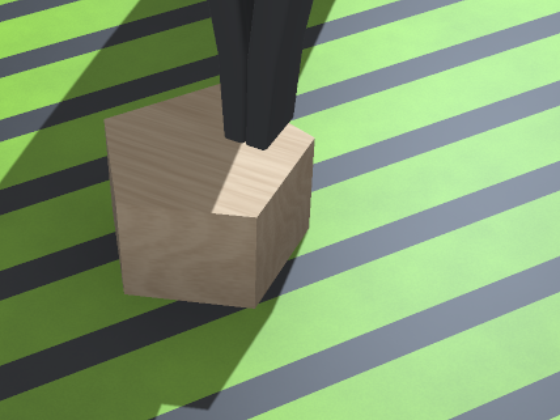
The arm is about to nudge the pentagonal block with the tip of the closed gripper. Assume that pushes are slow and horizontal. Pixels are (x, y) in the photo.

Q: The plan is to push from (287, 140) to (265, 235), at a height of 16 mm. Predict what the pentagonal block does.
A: It slides, and turns clockwise by about 40° (seen from above).

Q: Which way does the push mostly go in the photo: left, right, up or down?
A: down
